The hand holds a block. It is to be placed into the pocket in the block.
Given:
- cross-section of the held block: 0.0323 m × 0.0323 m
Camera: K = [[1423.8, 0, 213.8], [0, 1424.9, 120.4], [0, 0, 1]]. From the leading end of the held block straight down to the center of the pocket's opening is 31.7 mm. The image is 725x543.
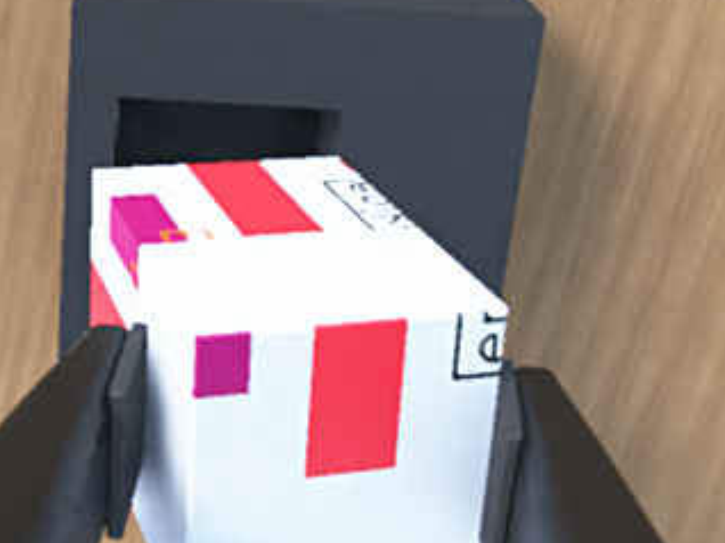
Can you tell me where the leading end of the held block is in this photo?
[212, 279]

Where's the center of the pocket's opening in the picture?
[221, 206]

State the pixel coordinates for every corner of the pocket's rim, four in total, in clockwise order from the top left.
[117, 96], [342, 109], [319, 309], [106, 299]

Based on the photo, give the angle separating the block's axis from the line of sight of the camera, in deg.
28.3°

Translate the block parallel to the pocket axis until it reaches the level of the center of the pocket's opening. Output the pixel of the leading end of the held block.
[206, 185]

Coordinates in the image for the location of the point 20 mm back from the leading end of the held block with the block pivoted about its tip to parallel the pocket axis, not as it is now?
[218, 357]

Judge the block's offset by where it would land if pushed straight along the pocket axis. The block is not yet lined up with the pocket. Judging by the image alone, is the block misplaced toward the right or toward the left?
Toward the left

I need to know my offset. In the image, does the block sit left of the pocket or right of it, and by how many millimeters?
Left of it, 2.1 mm

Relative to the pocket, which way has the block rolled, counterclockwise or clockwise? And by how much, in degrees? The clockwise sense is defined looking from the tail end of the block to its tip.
Counterclockwise, 1.3°

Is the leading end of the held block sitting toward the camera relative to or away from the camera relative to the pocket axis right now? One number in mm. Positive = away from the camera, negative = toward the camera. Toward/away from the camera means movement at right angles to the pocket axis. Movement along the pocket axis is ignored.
-3.7

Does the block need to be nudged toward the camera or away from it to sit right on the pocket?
Away from it

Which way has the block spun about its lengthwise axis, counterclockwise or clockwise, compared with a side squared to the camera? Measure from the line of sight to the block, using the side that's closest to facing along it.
Clockwise

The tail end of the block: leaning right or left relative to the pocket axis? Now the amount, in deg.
Right, 14.1°

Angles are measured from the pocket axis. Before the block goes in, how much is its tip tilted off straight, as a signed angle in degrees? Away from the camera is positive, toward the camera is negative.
+1.8°

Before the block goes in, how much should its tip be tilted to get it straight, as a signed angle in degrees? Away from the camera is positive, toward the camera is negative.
-1.8°
